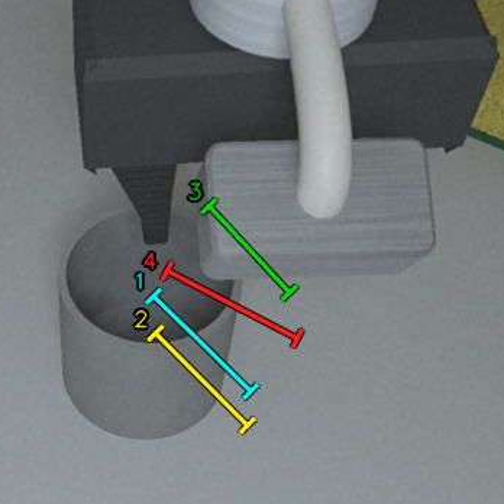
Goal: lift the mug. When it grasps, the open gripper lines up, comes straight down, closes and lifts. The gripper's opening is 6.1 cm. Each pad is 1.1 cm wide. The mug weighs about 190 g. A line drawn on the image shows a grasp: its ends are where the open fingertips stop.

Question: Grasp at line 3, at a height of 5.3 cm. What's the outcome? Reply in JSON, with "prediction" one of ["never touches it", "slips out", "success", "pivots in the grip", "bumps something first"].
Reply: {"prediction": "success"}
